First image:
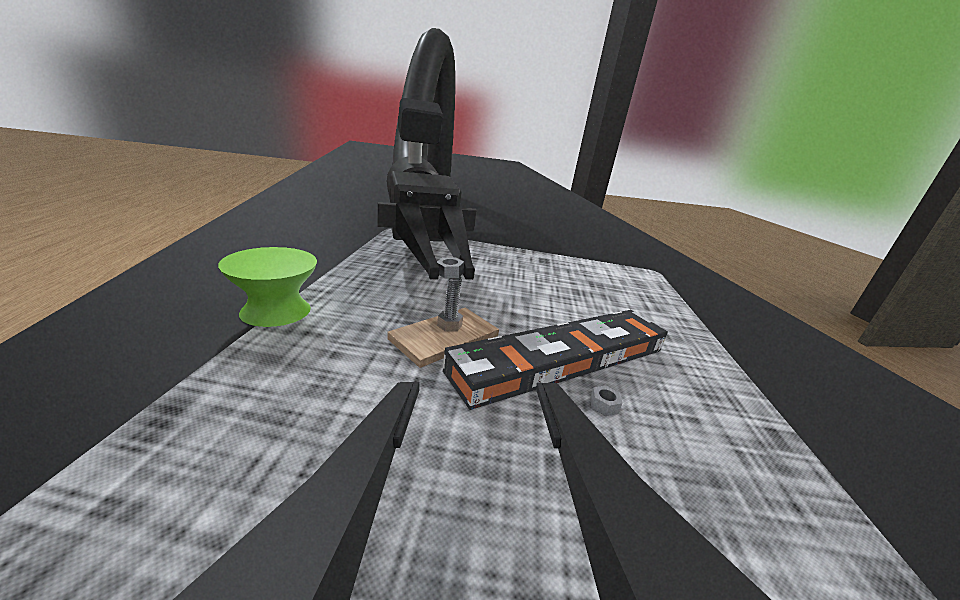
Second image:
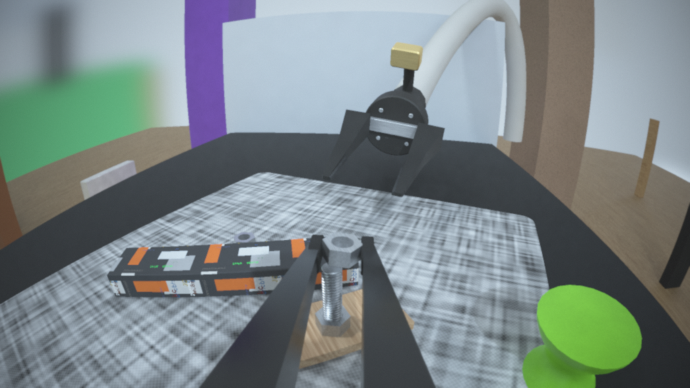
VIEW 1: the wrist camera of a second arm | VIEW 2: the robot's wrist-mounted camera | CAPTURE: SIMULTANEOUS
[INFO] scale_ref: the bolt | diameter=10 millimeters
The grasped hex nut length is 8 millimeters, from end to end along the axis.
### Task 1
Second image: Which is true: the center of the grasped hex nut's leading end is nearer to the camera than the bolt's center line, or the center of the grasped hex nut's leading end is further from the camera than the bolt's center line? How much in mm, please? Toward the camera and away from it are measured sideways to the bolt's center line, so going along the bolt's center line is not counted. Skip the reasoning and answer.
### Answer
2 mm further
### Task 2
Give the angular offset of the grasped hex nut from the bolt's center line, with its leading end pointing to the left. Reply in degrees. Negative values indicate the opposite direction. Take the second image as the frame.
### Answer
5
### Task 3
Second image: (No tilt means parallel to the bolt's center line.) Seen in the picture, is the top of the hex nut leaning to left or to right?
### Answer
right
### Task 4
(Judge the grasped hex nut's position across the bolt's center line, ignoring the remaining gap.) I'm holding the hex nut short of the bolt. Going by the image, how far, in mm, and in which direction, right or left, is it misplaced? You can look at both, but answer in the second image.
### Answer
4 mm, right
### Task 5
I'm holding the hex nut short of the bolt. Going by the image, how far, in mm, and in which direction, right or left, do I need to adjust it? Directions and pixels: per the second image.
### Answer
4 mm, left
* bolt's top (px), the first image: (454, 277)
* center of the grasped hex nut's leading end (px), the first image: (450, 273)
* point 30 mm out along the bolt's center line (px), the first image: (459, 235)
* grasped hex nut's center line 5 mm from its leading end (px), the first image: (450, 266)
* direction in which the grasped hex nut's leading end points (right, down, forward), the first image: [-0.06, 0.89, 0.45]
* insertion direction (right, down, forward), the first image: [-0.13, 0.89, 0.43]
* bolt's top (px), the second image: (331, 267)
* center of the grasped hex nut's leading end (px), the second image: (341, 257)
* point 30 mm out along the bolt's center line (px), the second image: (330, 208)
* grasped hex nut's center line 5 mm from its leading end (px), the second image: (341, 248)
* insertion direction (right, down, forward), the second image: [-0.01, 0.93, 0.37]
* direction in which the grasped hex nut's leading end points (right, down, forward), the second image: [-0.09, 0.93, 0.37]
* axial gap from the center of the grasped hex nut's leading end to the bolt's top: 4 mm
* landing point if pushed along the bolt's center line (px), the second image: (341, 264)
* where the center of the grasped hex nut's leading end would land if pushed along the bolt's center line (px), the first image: (449, 278)
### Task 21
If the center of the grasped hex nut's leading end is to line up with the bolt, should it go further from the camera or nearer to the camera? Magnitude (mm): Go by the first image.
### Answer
4 mm further
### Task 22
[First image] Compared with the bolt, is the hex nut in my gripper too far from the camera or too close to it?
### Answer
It's too close to the camera.
